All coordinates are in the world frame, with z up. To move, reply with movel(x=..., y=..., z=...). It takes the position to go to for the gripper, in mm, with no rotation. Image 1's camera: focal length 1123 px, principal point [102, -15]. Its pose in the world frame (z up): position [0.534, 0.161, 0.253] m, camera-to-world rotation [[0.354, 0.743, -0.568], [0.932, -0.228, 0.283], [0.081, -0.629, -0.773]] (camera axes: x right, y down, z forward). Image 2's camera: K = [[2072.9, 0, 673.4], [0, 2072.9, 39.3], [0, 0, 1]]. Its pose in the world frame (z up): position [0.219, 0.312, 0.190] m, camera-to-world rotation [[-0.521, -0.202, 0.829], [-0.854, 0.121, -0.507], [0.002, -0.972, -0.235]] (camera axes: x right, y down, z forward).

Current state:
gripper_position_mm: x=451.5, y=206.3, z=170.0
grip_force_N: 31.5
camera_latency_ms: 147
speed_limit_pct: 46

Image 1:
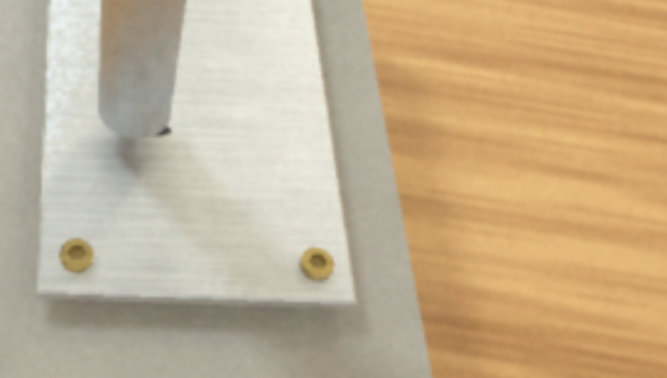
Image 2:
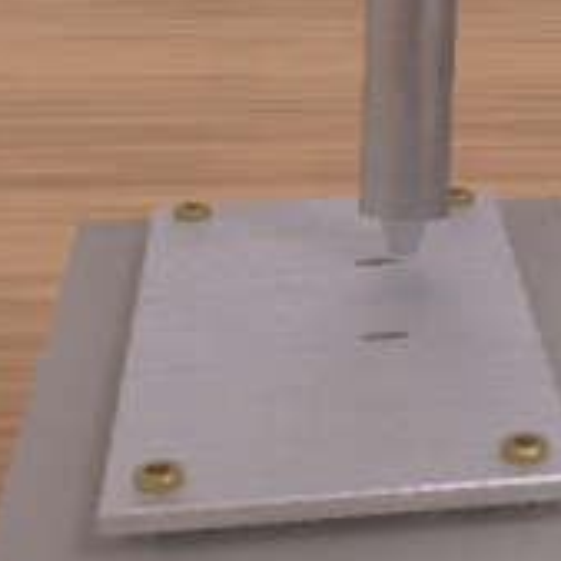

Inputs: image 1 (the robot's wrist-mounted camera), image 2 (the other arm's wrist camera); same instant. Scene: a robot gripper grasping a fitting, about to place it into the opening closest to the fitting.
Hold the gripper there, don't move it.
movel(x=451.5, y=206.3, z=170.0)
